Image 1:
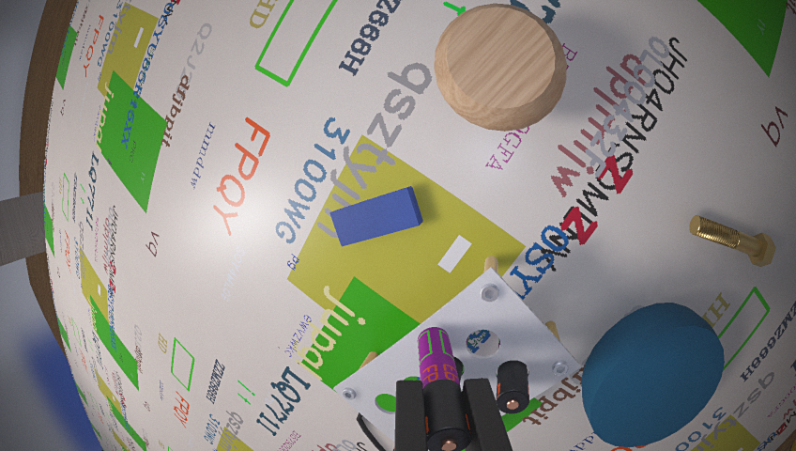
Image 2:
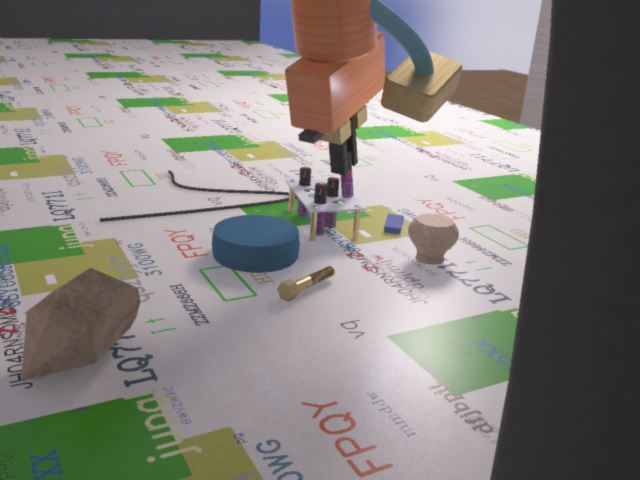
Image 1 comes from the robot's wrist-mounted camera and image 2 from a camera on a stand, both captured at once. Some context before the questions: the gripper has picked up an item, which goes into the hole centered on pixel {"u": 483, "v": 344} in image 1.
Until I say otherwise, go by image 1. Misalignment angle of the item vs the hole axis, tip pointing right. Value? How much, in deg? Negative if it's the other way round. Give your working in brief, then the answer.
Tip at x=433, y=339
30 mm back along its center line: x=442, y=401
If it were straight, that would be at x=410, y=398
The difference has a component of 32.0 px right
At about 3.91 px/mm, that's 32.0 / 3.91 = 8.2 mm
Its tail end leans asin(8.2 / 30) = 16° that way, so its tip points left
Final answer: -16
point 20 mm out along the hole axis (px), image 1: x=478, y=382
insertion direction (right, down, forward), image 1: [0.28, -0.21, 0.94]
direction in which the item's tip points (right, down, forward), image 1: [0.01, -0.23, 0.97]
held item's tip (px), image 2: x=347, y=195
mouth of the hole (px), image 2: x=338, y=201
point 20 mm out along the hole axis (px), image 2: x=339, y=179
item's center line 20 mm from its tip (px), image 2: x=346, y=175
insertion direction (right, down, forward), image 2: [-0.06, 0.92, 0.38]
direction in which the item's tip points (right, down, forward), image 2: [0.08, 0.81, 0.59]
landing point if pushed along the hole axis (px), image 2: x=347, y=196
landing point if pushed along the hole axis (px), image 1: x=434, y=337
